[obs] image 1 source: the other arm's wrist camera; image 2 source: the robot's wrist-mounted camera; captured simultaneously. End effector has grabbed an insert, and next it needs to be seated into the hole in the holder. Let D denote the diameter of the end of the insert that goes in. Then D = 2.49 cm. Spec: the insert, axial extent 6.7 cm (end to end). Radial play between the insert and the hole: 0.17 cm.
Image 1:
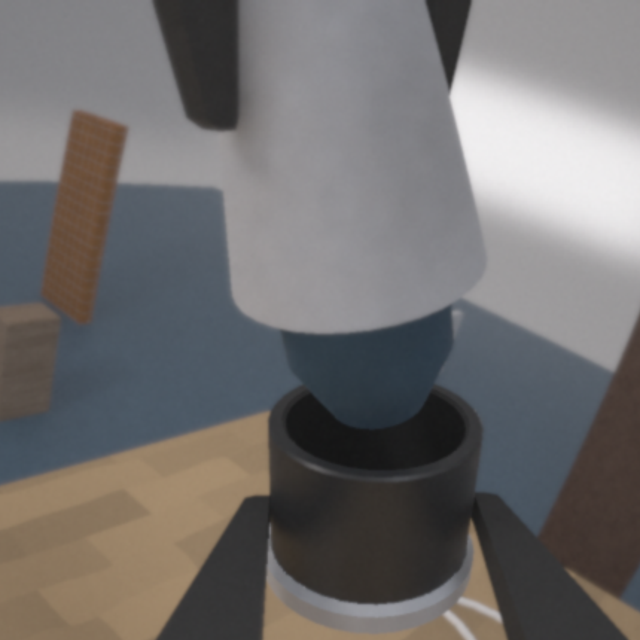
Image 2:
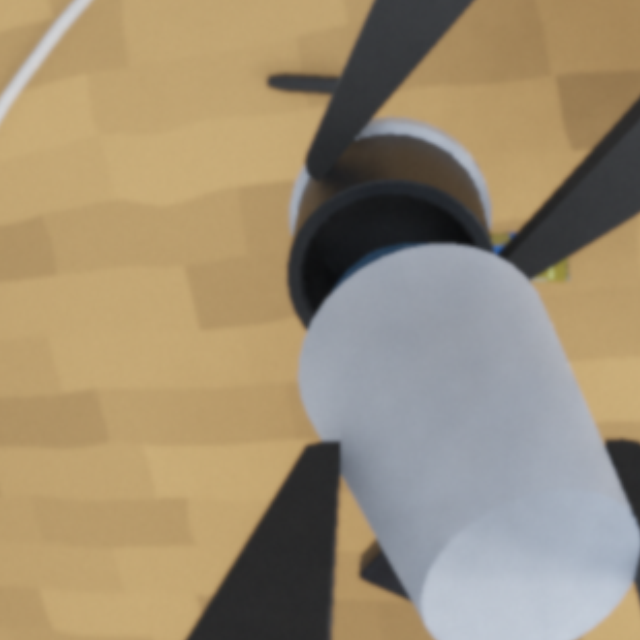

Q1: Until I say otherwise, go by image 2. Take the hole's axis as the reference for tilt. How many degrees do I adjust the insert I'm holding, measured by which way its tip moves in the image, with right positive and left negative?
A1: 12°
